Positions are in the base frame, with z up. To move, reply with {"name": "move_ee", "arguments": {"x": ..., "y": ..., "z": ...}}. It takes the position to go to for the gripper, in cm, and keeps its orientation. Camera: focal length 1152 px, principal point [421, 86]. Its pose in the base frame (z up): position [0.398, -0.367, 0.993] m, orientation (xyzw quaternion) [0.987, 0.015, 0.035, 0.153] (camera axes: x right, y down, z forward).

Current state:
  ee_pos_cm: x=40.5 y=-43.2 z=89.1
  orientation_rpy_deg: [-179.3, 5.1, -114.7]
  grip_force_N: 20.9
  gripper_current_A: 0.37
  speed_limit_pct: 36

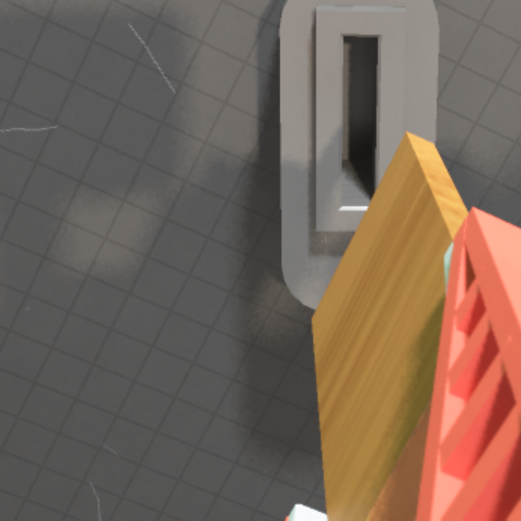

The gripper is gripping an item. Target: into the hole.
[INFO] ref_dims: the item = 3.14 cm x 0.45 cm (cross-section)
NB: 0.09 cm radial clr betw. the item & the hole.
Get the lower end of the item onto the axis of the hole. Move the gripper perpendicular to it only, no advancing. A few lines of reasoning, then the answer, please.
Now at x=40.5 y=-43.2 z=89.1
Move by x=-0.1 y=0.0 z=0.0
x: 40.5 - 0.1 = 40.4
y: -43.2 + 0.0 = -43.2
z: 89.1 + 0.0 = 89.1
Answer: {"name": "move_ee", "arguments": {"x": 40.4, "y": -43.2, "z": 89.1}}
